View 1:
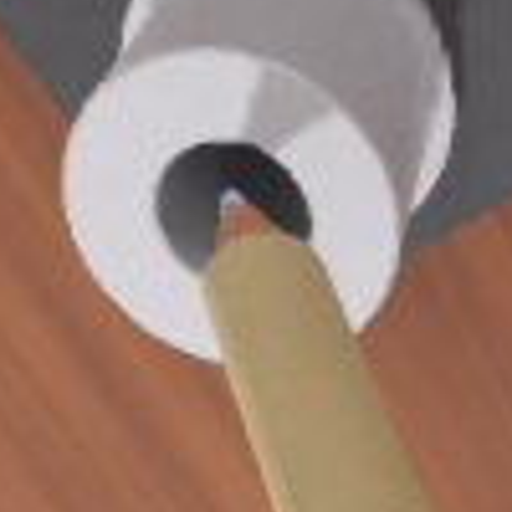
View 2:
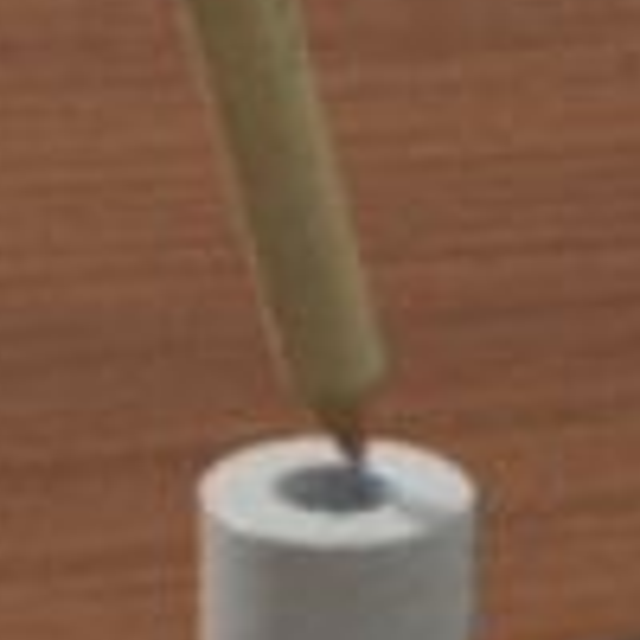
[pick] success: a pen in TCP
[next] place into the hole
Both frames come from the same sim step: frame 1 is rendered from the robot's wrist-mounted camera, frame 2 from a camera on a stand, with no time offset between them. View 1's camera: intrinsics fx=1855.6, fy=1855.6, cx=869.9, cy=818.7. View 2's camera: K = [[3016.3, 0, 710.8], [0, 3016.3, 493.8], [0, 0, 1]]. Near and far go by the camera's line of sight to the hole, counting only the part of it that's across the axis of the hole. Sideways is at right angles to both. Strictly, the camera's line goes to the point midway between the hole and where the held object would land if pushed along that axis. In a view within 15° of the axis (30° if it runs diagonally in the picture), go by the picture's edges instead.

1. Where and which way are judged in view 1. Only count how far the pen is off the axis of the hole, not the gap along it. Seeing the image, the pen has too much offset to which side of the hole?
The left
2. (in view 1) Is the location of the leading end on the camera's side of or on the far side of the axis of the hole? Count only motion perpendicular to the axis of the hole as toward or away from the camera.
Camera's side
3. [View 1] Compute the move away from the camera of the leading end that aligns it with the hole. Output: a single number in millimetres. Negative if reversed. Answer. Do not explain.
+2.2
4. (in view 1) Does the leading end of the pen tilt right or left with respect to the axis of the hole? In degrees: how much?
22 degrees left
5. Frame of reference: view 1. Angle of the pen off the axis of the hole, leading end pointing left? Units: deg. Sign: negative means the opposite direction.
+22
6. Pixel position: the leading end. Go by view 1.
(230, 195)
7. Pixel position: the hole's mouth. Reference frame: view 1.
(233, 216)
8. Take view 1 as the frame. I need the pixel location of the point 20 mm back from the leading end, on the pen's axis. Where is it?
(283, 332)
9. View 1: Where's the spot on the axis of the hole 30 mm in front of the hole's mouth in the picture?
(163, 371)
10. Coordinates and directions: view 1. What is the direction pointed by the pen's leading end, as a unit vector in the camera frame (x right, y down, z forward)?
[-0.40, -0.71, 0.58]
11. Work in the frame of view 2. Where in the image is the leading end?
(361, 475)
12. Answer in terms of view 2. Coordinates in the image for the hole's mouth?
(337, 487)
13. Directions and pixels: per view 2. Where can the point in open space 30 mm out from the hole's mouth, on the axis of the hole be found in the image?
(342, 199)
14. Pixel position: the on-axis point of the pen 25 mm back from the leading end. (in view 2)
(309, 277)
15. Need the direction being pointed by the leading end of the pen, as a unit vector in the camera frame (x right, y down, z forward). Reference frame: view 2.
[0.12, 0.74, 0.66]
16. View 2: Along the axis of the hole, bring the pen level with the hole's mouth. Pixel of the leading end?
(361, 490)
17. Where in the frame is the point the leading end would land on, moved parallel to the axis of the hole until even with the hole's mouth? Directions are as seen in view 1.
(233, 188)
